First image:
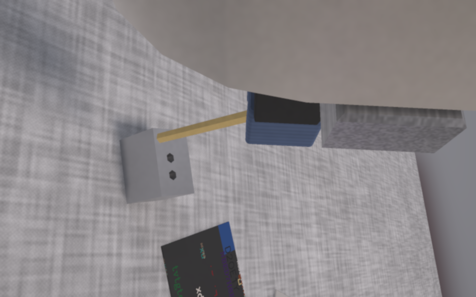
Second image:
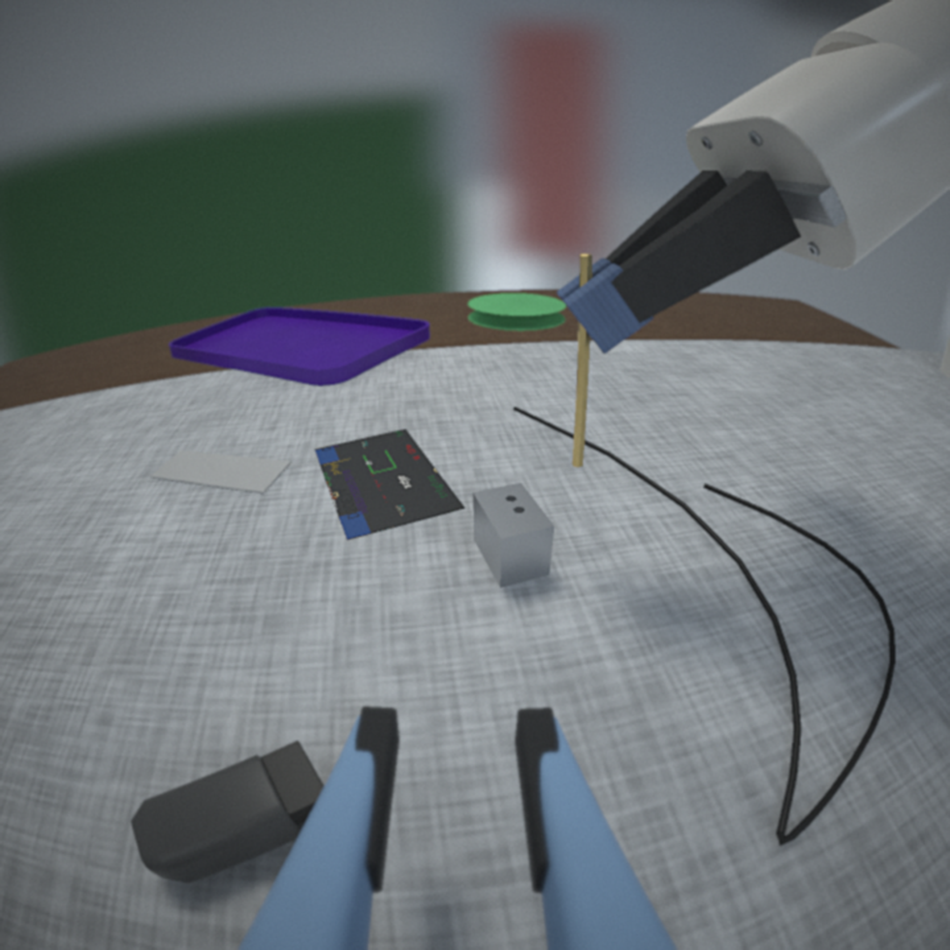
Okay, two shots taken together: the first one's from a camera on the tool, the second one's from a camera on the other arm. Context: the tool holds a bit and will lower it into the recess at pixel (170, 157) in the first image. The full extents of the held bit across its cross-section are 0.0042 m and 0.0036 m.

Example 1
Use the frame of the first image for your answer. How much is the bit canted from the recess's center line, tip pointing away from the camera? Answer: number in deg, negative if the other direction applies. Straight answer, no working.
+1
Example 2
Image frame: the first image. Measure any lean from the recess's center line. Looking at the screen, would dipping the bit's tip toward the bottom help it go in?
Yes
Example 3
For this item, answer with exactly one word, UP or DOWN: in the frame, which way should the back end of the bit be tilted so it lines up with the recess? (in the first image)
UP
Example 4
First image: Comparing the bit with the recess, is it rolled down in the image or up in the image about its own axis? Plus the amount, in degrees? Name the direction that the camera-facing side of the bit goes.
Hard to tell from this view: somewhere between 38° up and 6° up. I'd look again from closer, or from another side.
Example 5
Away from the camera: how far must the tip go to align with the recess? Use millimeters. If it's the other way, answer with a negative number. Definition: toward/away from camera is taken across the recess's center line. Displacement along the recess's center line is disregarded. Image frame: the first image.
+18.7
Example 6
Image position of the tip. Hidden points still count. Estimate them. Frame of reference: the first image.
(160, 138)
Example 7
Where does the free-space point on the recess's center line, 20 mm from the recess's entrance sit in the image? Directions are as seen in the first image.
(203, 148)
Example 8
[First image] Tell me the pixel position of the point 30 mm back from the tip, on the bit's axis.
(221, 122)
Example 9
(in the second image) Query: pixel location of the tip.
(577, 465)
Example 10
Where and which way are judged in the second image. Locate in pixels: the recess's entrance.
(519, 509)
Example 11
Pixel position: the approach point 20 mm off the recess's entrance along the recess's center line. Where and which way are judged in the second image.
(520, 462)
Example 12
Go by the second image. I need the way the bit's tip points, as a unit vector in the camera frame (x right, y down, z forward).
[0.03, 0.88, 0.47]
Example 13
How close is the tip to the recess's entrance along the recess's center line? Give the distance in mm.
17.0 mm
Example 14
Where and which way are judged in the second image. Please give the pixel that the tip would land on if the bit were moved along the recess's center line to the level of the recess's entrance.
(573, 504)
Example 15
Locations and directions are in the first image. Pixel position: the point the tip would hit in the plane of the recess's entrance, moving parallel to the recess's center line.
(131, 147)
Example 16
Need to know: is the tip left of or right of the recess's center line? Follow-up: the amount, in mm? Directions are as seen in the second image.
Right, 19.9 mm
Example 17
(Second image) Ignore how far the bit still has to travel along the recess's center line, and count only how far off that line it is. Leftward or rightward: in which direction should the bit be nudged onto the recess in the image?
Leftward
